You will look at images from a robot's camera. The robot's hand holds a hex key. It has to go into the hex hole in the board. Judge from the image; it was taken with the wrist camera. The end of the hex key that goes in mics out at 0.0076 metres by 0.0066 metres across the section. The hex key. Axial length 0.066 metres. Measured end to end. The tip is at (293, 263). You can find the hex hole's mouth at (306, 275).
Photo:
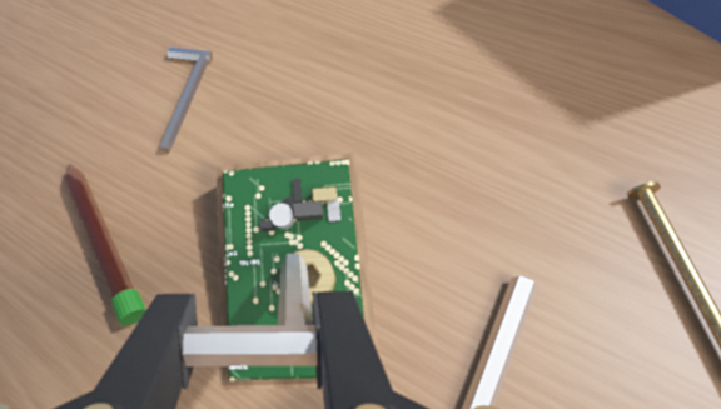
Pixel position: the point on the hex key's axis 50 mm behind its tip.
(295, 323)
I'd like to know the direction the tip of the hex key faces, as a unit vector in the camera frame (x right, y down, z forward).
[0.08, -0.10, 0.99]
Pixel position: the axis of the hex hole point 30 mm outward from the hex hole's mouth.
(296, 264)
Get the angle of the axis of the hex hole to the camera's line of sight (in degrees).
7°
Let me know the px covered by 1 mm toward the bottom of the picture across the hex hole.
3.3
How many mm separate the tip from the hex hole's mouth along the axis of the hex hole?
Unclear when looking along the axis: roughly 0 to 16 mm. A side view would help.
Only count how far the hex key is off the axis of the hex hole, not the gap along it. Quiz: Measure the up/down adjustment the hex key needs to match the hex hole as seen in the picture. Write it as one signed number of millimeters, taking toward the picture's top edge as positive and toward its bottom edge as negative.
-3.5 mm
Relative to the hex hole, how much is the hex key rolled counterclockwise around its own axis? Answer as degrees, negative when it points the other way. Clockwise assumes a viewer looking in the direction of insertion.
-3
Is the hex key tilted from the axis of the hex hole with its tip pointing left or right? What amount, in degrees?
left, 6°
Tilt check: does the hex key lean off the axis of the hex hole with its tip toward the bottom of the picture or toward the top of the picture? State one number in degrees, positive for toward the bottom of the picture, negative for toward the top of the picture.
-21
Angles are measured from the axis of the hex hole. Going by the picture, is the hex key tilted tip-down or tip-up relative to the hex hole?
tip-up
